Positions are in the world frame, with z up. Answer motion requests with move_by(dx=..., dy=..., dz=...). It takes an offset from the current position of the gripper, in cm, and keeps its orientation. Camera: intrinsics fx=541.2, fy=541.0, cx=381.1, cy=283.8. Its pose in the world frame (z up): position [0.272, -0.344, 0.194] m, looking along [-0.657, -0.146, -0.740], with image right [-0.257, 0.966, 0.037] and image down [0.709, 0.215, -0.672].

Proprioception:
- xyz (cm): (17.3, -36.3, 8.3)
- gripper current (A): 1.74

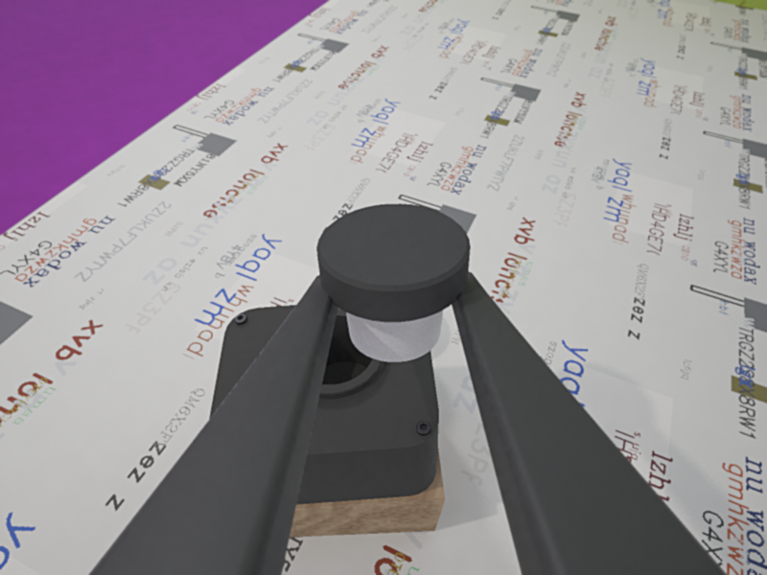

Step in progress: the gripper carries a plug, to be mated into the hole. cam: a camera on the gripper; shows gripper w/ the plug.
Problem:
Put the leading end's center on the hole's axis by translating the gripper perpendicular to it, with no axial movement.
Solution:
move_by(dx=-0.6, dy=-2.4, dz=-0.2)
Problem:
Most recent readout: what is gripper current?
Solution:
1.74 A
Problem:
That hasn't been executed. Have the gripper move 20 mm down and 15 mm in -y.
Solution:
move_by(dx=0.0, dy=-1.5, dz=-2.0)
